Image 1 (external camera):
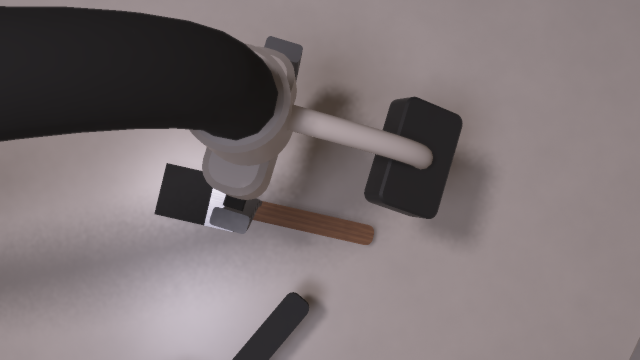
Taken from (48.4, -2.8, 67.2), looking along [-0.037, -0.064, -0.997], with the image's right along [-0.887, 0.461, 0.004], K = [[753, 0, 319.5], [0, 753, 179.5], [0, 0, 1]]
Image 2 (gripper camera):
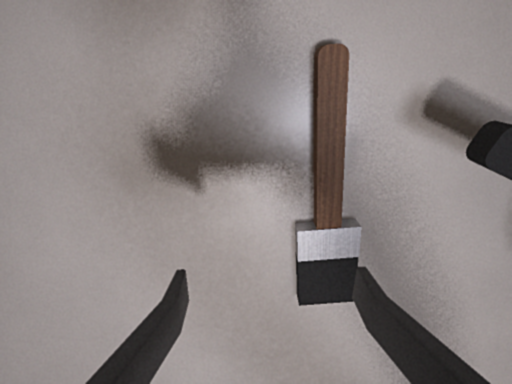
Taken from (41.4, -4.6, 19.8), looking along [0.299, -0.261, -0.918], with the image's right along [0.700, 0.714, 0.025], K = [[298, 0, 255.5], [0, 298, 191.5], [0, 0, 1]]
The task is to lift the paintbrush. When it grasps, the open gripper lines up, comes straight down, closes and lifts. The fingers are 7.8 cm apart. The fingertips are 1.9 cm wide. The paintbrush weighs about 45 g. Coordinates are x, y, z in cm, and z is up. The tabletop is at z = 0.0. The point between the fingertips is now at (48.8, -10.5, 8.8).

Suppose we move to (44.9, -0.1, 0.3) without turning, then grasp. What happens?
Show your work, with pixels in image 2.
Open fingertips: (278, 50) and (407, 50)
Their height above the table: 0.3 cm
Way in: clear.
The fingers overlap it by 0.9 cm from their tips.
Width at the pads: 1.7 cm
Once gripped, the pads press on it head-on.
Weight: about 45 g
Center of mass: (327, 219), 11.1 cm horizontally from the middle of where it's gripped
The pads can hold that.
Answer: It's held firmly, and lifts cleanly.

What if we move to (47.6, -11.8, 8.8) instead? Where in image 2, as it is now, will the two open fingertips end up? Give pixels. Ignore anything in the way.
(149, 286) and (316, 283)

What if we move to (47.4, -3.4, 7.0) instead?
(275, 149) and (448, 148)

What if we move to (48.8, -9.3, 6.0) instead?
(212, 238) and (356, 236)

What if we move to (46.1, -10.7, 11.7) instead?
(108, 302) and (332, 298)

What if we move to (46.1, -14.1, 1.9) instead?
(141, 224) and (255, 223)

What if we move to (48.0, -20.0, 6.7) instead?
(81, 343) and (210, 340)

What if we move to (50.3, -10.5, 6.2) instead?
(216, 268) and (355, 266)
